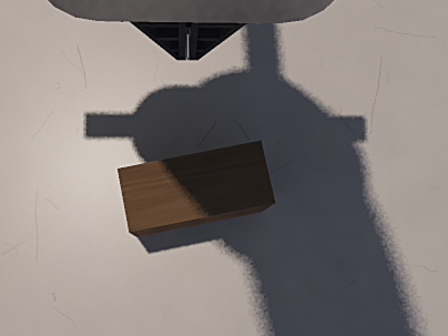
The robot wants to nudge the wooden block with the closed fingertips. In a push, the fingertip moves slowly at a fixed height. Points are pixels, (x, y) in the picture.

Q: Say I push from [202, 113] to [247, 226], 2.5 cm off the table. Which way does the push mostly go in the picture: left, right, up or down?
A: down

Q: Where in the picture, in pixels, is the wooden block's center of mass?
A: [194, 191]

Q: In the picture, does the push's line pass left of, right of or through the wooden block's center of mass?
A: Right of it

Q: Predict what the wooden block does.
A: It slides, and turns clockwise by about 60° (seen from above).
